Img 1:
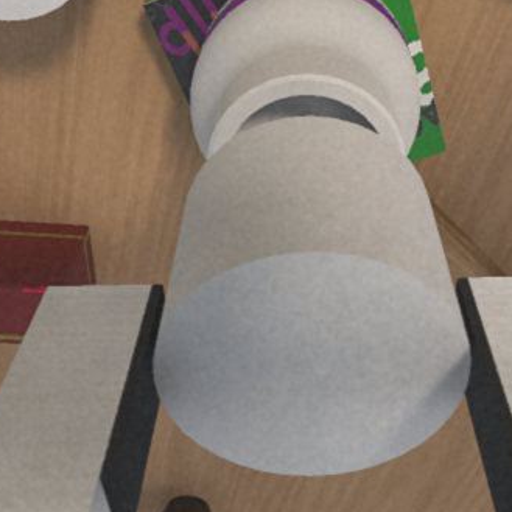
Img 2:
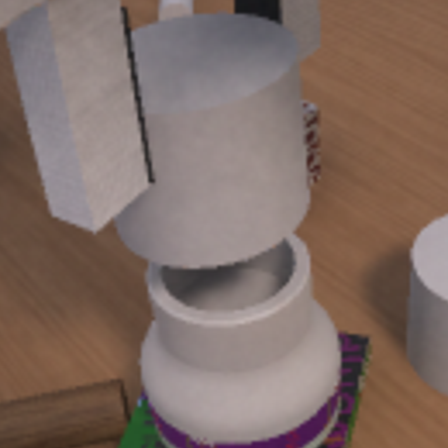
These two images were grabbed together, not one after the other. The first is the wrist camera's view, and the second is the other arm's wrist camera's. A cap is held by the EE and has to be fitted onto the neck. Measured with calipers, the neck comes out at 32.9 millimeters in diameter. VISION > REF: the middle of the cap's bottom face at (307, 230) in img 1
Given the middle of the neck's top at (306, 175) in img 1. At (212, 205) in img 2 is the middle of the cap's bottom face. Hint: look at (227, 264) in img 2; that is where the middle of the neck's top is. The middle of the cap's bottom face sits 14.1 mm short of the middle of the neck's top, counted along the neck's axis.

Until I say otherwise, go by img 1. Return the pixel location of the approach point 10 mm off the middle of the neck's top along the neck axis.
(307, 205)
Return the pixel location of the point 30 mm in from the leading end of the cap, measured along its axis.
(312, 373)
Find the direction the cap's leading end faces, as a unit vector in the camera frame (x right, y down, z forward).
[-0.02, -0.66, 0.75]
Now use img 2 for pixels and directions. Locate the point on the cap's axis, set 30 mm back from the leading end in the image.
(189, 63)
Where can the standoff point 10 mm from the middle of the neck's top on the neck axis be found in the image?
(222, 224)
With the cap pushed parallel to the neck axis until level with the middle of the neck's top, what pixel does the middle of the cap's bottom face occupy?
(219, 261)
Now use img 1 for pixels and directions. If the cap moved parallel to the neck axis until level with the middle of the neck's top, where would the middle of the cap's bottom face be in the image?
(307, 185)
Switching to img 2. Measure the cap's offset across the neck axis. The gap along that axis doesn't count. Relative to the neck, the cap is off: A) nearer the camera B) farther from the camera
B
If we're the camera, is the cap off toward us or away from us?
away from us
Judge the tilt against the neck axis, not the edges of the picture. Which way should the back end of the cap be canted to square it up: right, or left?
It should be canted right.
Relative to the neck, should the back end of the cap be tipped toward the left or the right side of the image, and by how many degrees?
Toward the right side, 2.1 degrees
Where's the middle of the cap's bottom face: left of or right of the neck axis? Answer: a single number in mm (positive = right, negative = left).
-2
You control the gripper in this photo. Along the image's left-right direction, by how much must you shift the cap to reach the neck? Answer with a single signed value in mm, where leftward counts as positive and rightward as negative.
-2 mm
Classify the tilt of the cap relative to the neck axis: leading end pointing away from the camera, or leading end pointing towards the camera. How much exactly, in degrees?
towards, 1.3°
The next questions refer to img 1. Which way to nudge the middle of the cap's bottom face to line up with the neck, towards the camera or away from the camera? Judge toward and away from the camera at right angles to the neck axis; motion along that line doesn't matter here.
towards
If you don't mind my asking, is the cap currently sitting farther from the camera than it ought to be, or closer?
farther
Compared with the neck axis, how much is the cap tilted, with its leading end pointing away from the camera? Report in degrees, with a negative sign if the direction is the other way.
-2.4
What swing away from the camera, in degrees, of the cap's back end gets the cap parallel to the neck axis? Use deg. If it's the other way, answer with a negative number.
-2.4
